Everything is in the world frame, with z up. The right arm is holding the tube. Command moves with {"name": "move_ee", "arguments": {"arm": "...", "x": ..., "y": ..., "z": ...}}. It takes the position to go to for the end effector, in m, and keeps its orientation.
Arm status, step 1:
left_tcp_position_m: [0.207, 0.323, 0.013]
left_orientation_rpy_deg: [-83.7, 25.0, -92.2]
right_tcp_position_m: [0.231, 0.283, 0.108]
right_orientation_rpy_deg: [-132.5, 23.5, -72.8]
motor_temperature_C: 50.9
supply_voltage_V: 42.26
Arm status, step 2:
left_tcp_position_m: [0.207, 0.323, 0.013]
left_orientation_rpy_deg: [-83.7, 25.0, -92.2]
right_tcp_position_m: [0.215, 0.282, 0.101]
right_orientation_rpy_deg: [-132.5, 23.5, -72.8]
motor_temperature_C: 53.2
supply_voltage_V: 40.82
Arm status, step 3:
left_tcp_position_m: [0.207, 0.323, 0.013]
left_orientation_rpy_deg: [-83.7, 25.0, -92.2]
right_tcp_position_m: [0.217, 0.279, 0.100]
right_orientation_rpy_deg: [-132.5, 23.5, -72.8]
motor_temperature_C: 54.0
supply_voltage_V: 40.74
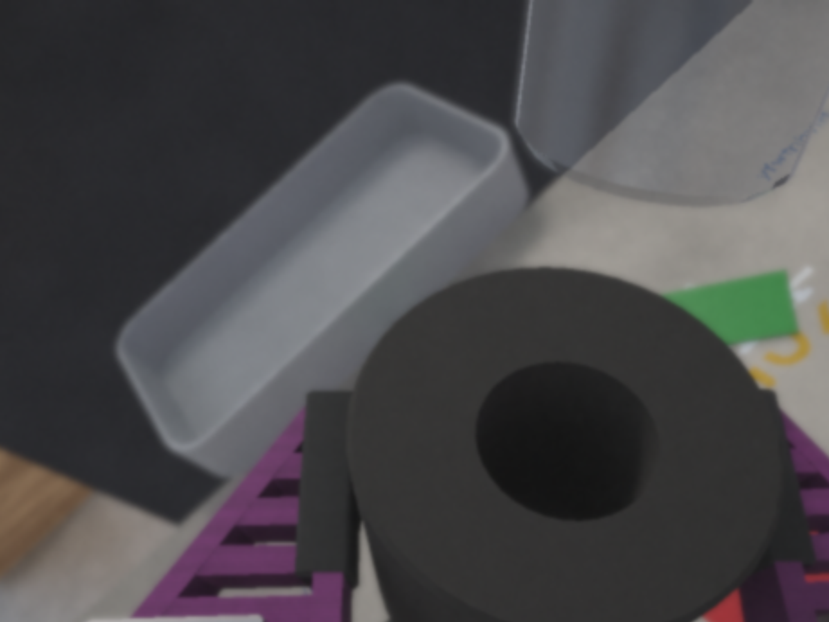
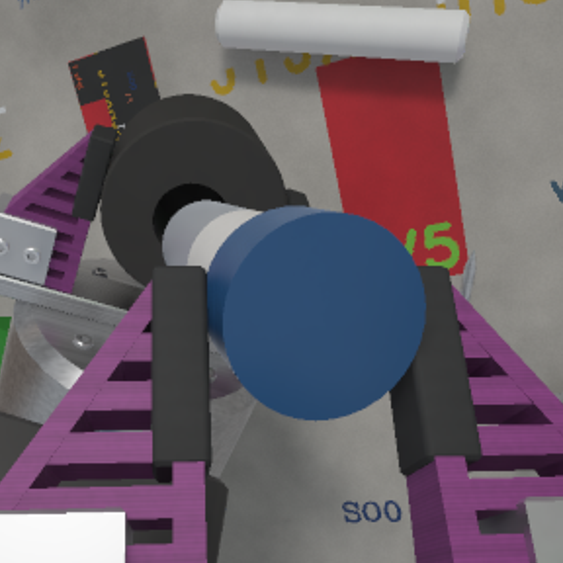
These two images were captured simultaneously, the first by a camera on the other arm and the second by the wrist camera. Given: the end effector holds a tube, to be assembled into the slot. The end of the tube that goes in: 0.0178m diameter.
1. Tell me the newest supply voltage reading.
40.74 V

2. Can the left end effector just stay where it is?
{"name": "move_ee", "arguments": {"arm": "left", "x": 0.207, "y": 0.323, "z": 0.013}}
